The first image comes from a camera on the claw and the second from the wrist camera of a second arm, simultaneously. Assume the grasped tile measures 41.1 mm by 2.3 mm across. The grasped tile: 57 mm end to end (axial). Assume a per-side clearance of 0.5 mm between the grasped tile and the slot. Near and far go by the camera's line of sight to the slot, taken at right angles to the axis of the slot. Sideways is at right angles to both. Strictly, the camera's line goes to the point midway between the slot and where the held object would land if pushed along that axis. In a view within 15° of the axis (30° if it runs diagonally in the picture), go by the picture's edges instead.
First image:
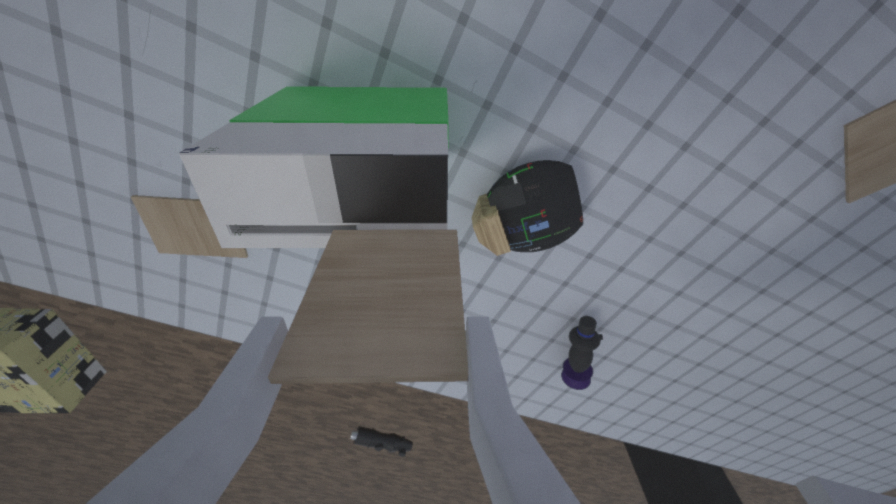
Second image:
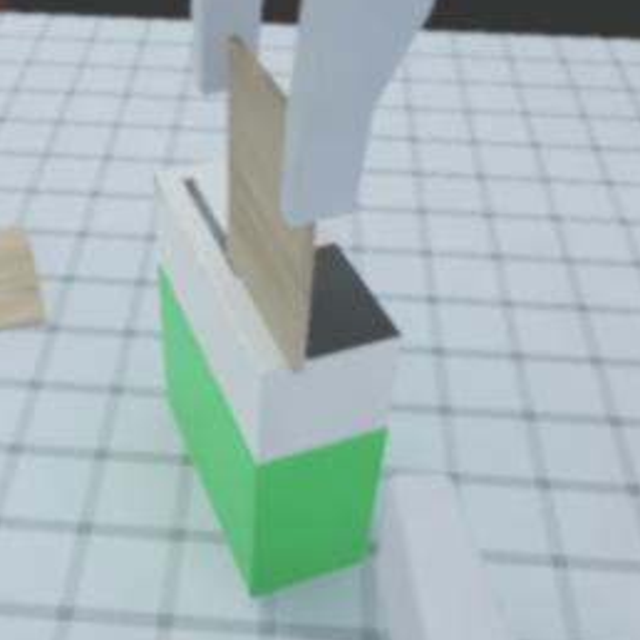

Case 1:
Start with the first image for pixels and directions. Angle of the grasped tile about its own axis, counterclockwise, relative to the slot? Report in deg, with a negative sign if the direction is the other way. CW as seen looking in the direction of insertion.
0
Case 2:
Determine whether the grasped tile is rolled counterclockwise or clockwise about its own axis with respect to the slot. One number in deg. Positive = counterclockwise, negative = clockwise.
0
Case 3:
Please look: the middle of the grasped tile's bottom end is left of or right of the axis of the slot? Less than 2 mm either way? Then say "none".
right
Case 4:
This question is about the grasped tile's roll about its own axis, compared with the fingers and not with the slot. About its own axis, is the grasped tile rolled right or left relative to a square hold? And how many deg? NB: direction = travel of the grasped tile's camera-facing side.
0 deg
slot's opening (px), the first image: (293, 230)
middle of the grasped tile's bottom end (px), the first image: (395, 232)
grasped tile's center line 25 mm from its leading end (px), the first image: (387, 280)
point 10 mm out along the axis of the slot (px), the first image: (282, 247)
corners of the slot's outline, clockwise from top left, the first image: (227, 226), (355, 226), (357, 234), (231, 234)
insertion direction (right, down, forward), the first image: [-0.01, -0.60, 0.80]
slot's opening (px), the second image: (213, 223)
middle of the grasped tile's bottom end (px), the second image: (262, 310)
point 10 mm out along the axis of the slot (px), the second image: (213, 190)
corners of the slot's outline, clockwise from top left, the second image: (181, 178), (193, 176), (249, 273), (236, 276)
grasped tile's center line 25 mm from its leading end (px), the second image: (266, 221)
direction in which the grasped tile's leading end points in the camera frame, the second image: [-0.01, 0.72, 0.69]
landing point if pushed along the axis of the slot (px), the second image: (262, 311)
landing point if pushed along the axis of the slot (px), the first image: (395, 231)
